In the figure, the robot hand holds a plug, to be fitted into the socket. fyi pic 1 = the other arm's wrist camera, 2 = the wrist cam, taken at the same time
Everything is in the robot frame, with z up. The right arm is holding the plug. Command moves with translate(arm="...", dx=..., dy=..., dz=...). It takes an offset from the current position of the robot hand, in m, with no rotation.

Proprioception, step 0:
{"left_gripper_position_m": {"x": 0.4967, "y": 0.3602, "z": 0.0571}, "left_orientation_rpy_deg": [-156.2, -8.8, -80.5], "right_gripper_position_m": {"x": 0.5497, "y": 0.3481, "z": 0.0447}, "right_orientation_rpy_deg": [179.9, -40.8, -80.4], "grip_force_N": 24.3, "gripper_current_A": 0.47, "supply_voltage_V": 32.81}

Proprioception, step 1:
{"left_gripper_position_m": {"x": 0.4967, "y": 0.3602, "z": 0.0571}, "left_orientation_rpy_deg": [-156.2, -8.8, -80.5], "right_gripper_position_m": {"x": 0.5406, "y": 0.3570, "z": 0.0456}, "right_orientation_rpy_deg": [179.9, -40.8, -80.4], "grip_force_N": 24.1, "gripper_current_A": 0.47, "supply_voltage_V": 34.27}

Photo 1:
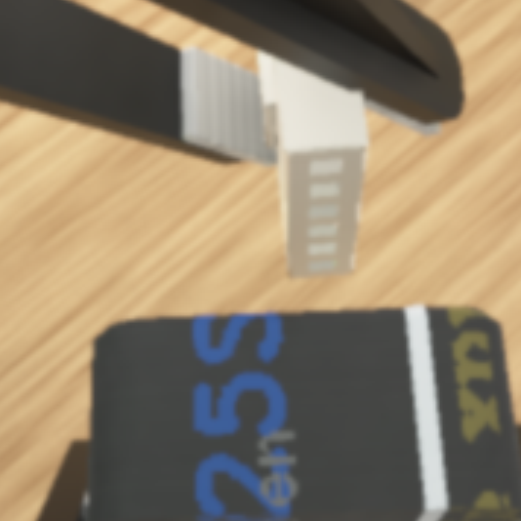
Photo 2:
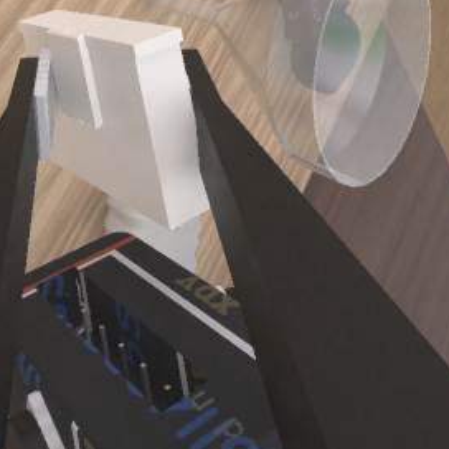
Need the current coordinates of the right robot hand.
{"x": 0.5406, "y": 0.3570, "z": 0.0456}

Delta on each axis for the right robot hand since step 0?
{"x": -0.0091, "y": 0.0089, "z": 0.0009}

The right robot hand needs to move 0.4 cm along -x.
translate(arm="right", dx=-0.0040, dy=0.0000, dz=0.0000)

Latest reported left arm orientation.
[-156.2, -8.8, -80.5]
